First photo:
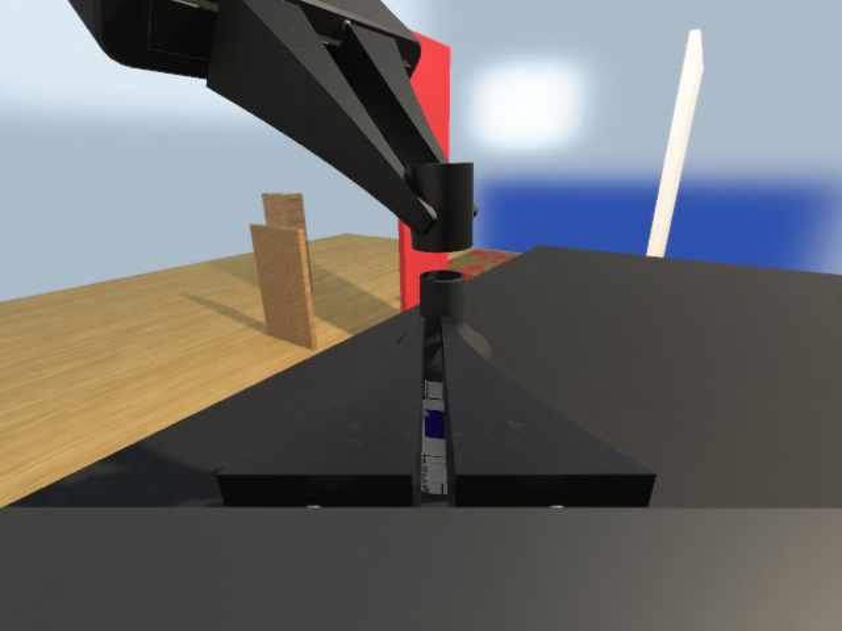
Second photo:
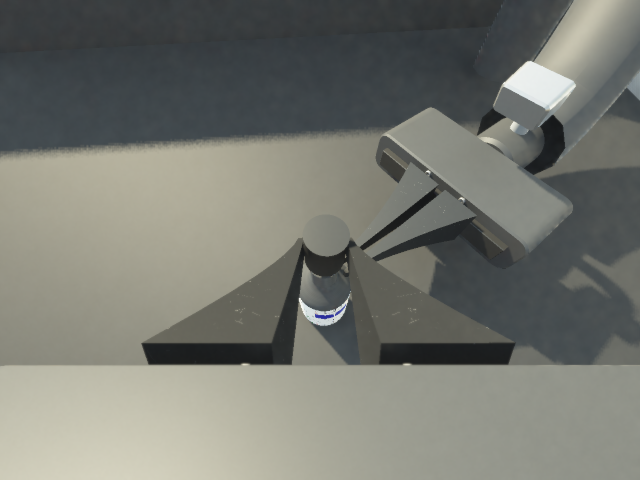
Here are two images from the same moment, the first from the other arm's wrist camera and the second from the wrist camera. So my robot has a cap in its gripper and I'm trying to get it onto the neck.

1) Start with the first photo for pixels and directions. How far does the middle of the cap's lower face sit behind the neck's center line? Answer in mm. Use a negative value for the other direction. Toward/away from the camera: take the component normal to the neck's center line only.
-0.1
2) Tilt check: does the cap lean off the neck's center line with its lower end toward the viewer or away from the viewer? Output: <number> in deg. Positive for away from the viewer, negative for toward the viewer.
1
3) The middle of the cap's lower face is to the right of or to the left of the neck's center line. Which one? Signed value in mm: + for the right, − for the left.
-0.3
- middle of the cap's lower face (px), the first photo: (442, 246)
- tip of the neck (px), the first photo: (442, 275)
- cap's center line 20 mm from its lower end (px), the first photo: (440, 193)
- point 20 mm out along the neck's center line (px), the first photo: (442, 225)
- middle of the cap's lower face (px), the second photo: (324, 257)
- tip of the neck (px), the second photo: (323, 264)
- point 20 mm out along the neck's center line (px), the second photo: (324, 251)
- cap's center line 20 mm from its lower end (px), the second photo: (325, 243)
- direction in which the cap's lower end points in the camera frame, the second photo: [-0.02, 0.45, 0.89]
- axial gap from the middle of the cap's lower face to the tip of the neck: 12.0 mm
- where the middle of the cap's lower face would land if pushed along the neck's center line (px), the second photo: (324, 265)
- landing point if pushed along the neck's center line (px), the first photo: (441, 275)
